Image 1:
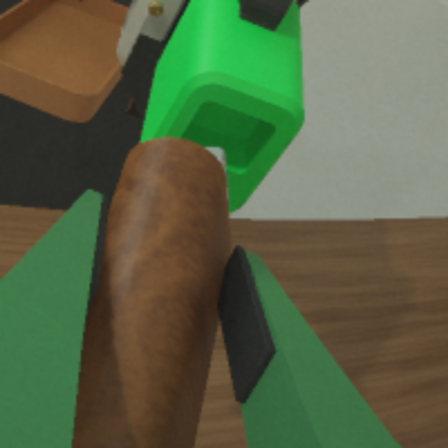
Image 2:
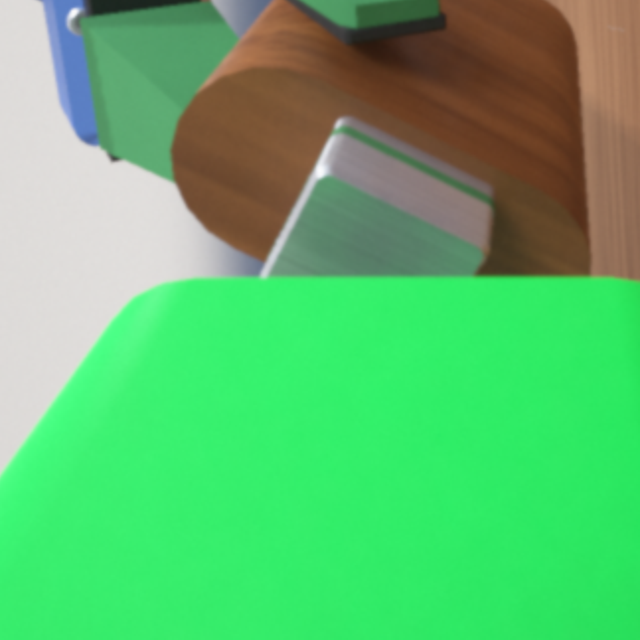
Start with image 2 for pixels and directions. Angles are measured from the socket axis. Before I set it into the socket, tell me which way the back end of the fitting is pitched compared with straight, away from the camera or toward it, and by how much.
Toward the camera by 4°

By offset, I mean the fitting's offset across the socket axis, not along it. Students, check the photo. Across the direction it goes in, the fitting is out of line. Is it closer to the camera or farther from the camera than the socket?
Closer

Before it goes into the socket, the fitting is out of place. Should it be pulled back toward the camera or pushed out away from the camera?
Pushed out
